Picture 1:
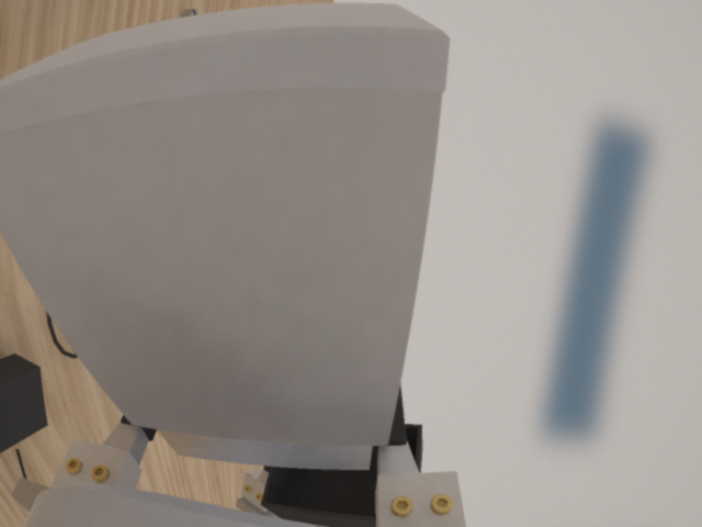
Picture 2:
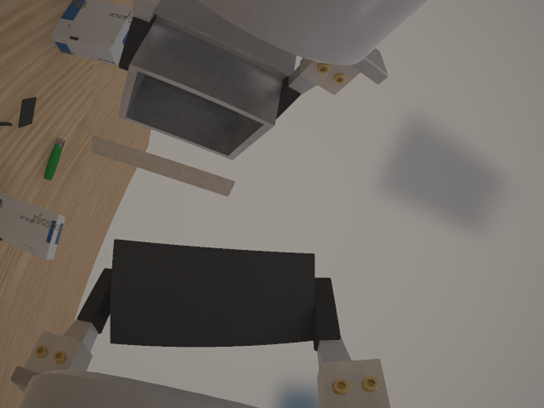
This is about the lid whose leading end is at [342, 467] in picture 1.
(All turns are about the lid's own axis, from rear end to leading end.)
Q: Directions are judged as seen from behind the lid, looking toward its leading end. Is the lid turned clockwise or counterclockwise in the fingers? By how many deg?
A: clockwise, 24°
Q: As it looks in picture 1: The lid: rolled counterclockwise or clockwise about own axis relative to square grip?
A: counterclockwise
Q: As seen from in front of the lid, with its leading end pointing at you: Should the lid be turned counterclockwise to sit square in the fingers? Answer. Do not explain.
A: no
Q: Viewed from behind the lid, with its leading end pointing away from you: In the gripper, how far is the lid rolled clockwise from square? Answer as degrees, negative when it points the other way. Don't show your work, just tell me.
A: 24
